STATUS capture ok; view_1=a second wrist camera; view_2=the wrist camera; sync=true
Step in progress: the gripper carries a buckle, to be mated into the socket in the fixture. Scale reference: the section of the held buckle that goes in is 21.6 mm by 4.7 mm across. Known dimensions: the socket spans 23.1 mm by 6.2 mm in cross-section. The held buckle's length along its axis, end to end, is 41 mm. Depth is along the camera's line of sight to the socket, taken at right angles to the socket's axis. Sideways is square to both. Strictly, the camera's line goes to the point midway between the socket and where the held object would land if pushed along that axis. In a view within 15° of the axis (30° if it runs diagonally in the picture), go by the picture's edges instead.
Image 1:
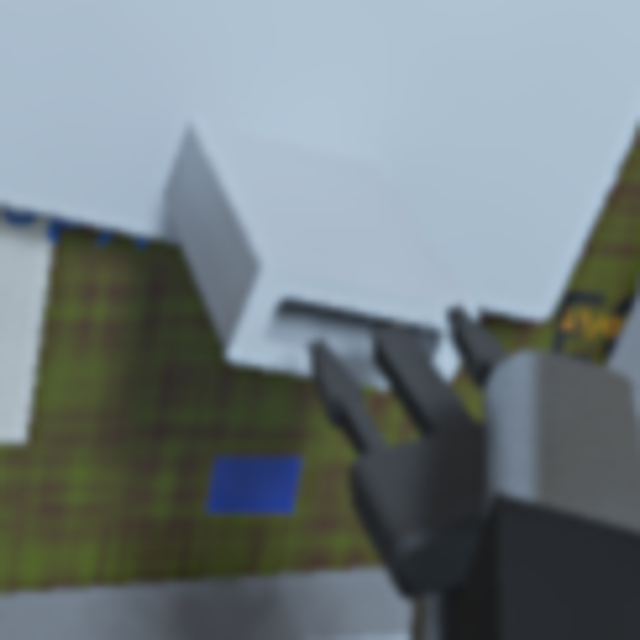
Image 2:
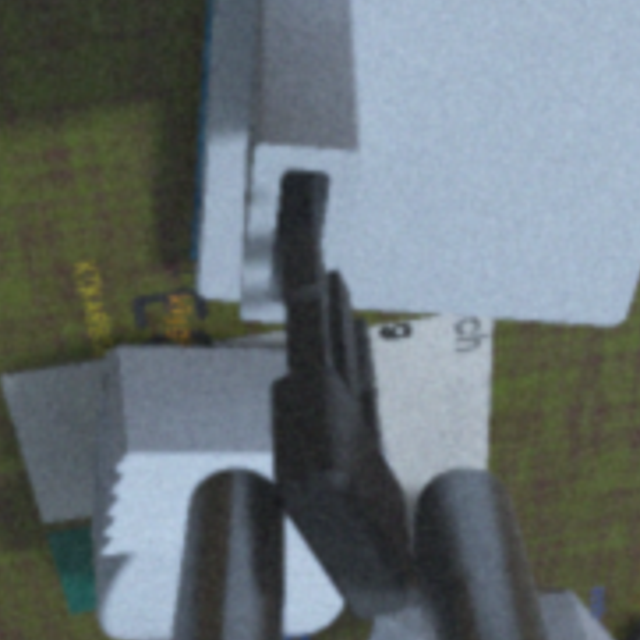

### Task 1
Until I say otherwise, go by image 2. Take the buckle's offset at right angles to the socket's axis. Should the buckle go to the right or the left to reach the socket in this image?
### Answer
The left
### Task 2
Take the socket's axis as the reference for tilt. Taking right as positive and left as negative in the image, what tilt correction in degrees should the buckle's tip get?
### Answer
3°
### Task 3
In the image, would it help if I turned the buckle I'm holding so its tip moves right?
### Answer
Yes
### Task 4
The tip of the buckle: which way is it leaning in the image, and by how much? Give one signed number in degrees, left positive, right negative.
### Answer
3°
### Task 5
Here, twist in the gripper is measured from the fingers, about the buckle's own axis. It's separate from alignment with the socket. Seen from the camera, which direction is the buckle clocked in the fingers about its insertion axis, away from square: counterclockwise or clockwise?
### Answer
counterclockwise
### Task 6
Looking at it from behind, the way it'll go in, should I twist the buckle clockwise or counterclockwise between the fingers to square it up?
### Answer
clockwise
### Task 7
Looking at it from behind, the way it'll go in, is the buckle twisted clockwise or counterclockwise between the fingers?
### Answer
counterclockwise
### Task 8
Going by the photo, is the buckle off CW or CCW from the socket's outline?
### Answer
It's off 27° CCW.
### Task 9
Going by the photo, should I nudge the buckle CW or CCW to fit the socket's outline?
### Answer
Nudge it 27° CW.
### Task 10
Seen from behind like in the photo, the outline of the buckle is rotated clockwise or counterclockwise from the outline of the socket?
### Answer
counterclockwise
